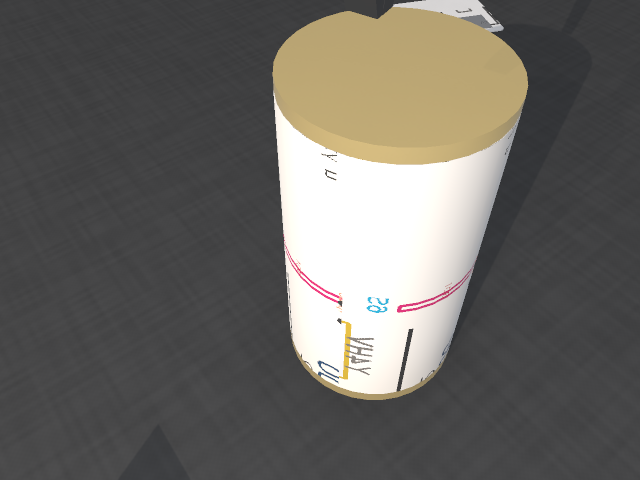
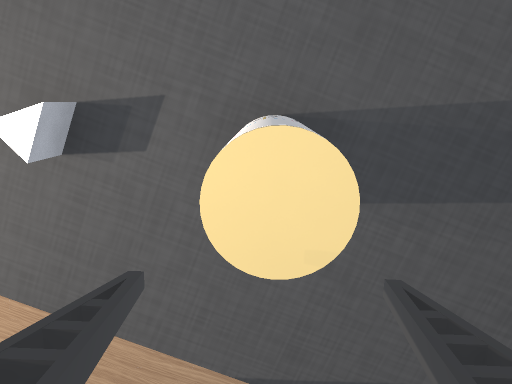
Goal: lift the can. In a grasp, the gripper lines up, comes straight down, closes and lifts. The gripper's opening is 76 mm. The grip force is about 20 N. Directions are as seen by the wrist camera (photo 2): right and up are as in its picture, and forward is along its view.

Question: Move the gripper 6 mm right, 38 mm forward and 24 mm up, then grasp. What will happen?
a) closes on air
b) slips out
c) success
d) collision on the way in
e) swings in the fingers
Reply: c
